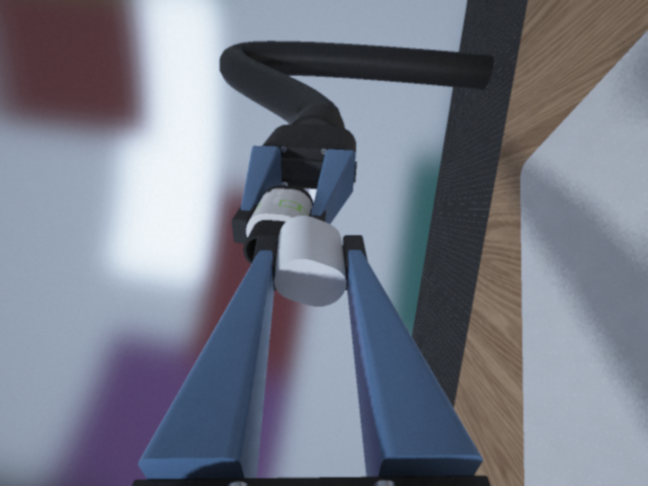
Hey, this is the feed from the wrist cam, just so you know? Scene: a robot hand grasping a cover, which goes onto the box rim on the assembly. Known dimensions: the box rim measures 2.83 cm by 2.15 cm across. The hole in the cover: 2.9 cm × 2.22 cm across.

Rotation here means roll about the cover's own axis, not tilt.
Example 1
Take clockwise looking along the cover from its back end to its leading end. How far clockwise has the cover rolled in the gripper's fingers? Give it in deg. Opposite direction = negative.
25
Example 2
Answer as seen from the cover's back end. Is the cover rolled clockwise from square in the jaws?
yes
